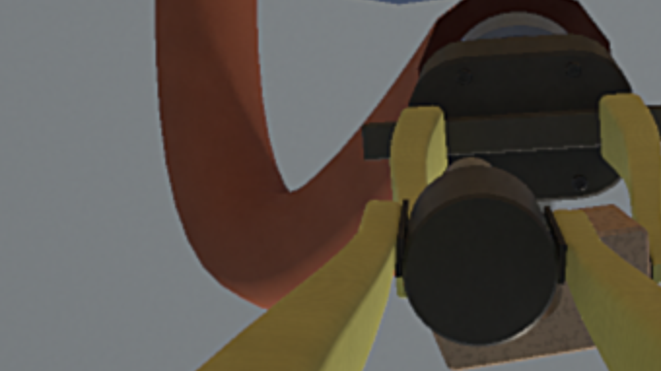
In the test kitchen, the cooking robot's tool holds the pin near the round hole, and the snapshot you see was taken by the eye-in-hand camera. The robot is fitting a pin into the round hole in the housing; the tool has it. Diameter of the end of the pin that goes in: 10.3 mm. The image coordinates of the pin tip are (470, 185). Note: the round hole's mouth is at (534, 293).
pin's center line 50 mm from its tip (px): (480, 269)
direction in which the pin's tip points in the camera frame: [-0.04, -0.08, 1.00]
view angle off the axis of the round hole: 26°
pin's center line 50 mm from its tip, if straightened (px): (549, 284)
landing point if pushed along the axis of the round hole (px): (466, 181)
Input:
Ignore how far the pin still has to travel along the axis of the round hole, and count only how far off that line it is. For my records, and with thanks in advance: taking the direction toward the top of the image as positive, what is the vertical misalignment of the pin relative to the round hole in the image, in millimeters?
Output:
+22 mm
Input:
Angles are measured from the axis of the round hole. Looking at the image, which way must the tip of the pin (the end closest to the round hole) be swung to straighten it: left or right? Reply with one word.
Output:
left
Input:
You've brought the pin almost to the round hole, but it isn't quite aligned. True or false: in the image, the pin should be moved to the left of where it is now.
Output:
False
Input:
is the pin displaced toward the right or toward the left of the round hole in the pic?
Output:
toward the left
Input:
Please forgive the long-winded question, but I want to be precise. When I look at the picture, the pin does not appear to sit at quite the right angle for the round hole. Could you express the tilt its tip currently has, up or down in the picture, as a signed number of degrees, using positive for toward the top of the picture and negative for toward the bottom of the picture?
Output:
-3°
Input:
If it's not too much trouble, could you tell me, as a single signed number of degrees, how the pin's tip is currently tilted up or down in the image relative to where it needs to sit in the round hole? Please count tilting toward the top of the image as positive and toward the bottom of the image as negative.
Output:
-3°
